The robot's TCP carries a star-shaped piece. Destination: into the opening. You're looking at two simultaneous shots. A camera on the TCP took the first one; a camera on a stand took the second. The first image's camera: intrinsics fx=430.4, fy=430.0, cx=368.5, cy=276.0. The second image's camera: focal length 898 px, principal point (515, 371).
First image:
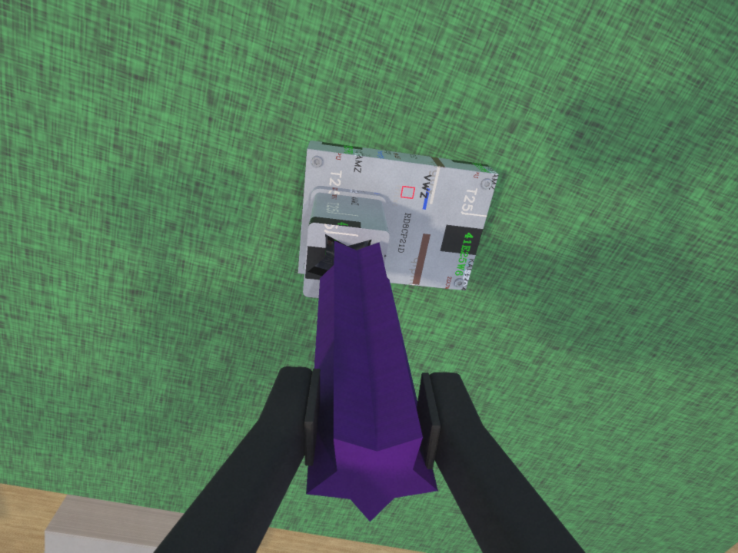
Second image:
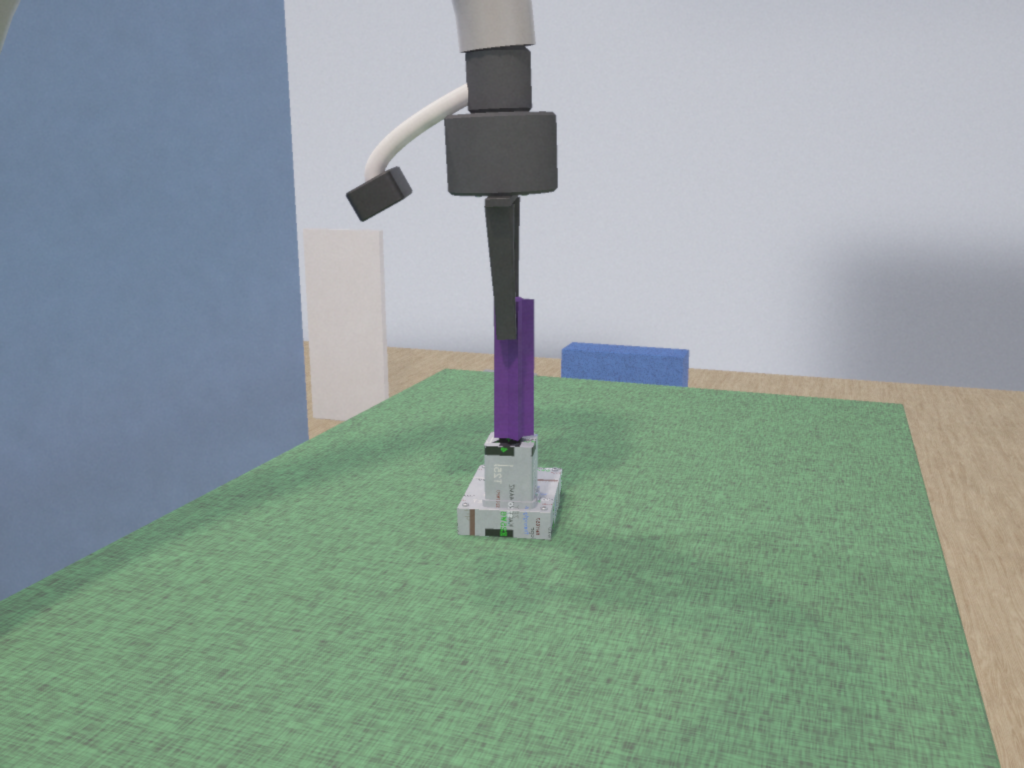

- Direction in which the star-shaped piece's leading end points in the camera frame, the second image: [0.00, 0.98, 0.20]
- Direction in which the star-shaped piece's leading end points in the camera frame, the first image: [-0.07, -0.48, 0.88]
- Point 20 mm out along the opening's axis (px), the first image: (344, 286)
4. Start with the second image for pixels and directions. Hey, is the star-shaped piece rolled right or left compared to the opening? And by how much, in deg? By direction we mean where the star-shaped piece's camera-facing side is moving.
5° right
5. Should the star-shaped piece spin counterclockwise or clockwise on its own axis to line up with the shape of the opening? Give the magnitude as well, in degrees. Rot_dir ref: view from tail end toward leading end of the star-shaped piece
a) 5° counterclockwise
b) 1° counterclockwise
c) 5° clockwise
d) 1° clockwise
c
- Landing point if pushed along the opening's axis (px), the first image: (355, 266)
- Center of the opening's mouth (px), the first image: (345, 265)
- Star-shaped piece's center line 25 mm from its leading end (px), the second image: (512, 403)
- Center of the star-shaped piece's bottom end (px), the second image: (512, 434)
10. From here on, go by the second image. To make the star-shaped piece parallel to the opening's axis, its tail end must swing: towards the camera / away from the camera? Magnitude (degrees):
1° towards
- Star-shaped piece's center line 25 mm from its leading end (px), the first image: (358, 297)
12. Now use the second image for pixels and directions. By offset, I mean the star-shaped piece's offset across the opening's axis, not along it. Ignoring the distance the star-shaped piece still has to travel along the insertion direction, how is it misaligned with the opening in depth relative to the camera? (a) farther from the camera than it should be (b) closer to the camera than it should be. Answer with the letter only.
a
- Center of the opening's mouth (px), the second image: (511, 439)
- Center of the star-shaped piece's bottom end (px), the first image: (355, 268)
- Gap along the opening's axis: 2.4 mm
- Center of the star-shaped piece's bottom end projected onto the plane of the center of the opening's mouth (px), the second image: (512, 437)
